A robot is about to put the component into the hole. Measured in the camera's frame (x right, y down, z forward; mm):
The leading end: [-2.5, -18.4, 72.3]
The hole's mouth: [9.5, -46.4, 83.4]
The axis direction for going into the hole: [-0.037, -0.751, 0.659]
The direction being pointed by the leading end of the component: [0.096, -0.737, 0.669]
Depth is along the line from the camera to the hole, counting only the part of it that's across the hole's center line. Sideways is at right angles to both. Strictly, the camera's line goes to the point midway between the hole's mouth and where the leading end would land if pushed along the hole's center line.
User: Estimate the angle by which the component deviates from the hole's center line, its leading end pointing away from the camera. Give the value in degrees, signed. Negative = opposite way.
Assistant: 2
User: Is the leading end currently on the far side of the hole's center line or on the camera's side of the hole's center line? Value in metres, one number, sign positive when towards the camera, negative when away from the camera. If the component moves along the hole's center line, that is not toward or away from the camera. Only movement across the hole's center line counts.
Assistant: -0.0078
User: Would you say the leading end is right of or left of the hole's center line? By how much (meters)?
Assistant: left, 0.0146 m
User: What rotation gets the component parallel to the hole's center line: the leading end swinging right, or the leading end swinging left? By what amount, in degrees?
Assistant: left, 7°
